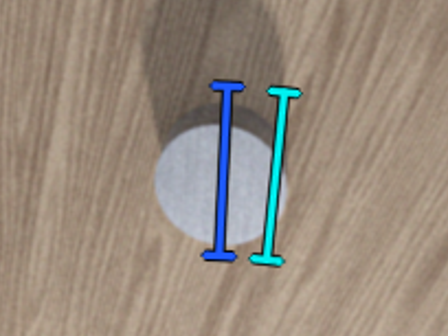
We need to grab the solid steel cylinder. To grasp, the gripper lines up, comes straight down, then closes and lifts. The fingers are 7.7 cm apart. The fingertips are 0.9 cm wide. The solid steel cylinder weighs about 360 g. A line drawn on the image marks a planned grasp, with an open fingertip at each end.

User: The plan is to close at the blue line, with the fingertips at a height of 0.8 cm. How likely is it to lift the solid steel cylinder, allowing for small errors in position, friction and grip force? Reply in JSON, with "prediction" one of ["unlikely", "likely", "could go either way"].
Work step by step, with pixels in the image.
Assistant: Open fingertips: (219, 255) and (227, 86)
Way in: clear.
The fingers overlap it by 1.3 cm from their tips.
Width at the pads: 5.1 cm
Once gripped, the pads press on it head-on.
Weight: about 360 g
Center of mass: (223, 176), 0.0 cm horizontally from the middle of where it's gripped
The pads can hold that.
Answer: {"prediction": "likely"}
